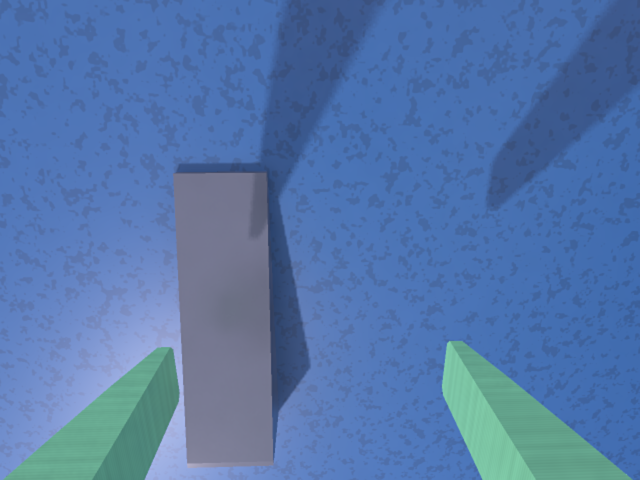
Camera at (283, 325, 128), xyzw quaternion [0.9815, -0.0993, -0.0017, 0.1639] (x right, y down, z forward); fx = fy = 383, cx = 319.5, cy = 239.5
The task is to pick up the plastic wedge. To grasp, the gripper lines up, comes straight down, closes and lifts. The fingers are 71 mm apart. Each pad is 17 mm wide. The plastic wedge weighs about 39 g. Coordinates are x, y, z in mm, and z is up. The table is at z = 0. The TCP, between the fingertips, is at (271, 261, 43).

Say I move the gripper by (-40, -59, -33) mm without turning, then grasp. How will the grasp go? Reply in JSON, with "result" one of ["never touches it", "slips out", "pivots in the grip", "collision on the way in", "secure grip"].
{"result": "never touches it"}

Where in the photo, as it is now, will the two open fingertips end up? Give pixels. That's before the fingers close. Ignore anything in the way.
(153, 456) and (332, 451)

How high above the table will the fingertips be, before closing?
10 mm

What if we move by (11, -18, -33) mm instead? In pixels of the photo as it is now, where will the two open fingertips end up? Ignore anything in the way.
(253, 347) and (449, 342)

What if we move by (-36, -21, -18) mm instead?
(109, 408) and (325, 403)
